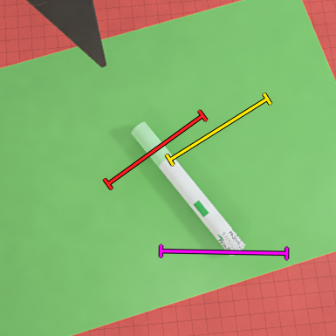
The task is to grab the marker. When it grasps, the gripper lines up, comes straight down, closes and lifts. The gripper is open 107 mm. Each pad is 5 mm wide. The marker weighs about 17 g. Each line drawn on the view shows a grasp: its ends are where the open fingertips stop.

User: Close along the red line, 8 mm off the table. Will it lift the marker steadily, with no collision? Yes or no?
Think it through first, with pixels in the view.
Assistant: Open fingertips: (107, 184) and (202, 115)
Way in: clear.
The fingers overlap it by 8 mm from their tips.
Width at the pads: 15 mm
Once gripped, the pads press on it about 5° from head-on.
Weight: about 17 g
Center of mass: (186, 187), 44 mm horizontally from the middle of where it's gripped
The pads can hold that.
Answer: Yes
